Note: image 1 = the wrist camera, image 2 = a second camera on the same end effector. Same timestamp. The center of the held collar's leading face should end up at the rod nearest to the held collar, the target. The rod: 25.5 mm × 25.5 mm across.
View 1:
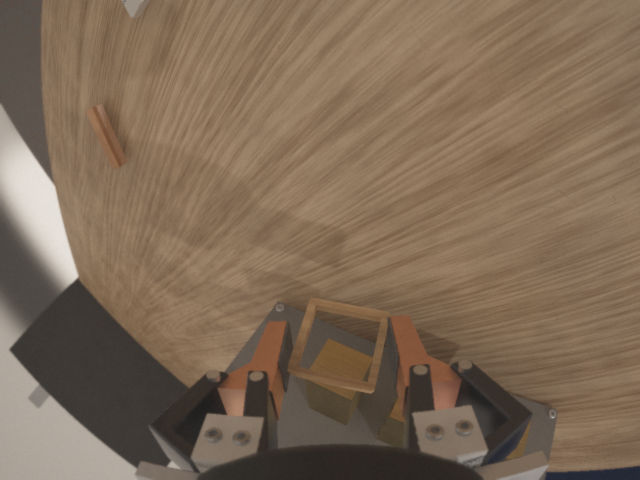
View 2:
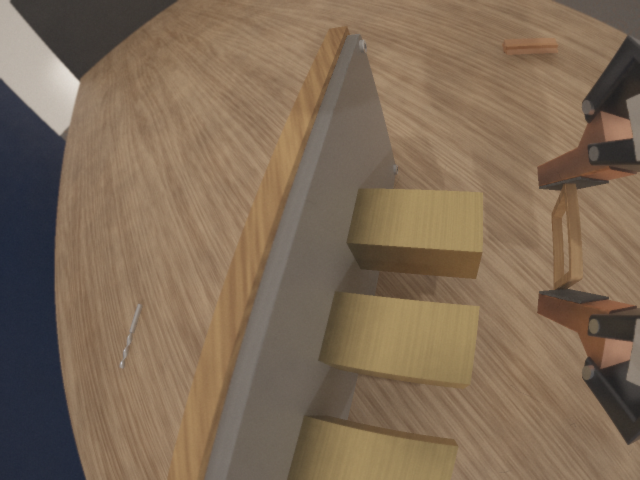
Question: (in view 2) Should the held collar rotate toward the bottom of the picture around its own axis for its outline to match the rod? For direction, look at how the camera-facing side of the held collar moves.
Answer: No
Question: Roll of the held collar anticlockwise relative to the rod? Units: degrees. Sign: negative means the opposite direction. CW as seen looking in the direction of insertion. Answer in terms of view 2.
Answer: 13
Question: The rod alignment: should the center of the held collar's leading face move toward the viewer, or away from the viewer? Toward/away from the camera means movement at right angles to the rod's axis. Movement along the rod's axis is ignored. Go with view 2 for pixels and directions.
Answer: Away
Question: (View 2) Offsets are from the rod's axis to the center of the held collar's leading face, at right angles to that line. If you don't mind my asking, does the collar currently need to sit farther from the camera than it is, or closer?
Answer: farther
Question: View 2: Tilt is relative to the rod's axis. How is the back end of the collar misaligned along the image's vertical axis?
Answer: Tilted up
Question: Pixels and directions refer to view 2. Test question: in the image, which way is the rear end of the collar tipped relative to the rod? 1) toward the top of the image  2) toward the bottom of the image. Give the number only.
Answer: 1
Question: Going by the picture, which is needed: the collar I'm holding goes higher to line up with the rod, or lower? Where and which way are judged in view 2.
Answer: lower
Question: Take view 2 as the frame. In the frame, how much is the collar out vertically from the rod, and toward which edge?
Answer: 0.6 mm, toward the top edge
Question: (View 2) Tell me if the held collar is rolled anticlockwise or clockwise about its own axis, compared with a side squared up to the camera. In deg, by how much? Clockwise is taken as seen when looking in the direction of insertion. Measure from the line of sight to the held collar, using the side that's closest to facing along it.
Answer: 15° clockwise
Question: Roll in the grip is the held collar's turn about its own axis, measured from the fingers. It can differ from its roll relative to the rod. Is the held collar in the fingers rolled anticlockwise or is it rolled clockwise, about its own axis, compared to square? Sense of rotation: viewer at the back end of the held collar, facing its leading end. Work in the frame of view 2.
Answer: Clockwise
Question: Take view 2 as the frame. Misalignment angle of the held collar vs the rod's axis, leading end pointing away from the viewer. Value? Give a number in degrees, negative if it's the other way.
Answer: 6
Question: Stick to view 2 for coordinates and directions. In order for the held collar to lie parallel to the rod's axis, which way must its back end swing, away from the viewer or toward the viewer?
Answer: Away
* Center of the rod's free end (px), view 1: (339, 368)
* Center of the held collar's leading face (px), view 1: (340, 345)
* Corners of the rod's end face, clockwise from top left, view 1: (328, 338), (373, 357), (351, 400), (304, 377)
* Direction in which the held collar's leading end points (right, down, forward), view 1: [0.09, 0.64, 0.77]
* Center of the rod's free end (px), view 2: (480, 237)
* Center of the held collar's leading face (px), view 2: (560, 241)
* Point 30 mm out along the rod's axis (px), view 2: (550, 242)
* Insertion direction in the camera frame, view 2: [-0.92, -0.06, 0.39]
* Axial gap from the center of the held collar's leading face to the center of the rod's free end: 32.8 mm
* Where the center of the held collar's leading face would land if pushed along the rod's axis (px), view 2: (481, 235)
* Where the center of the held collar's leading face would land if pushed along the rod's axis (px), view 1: (338, 376)
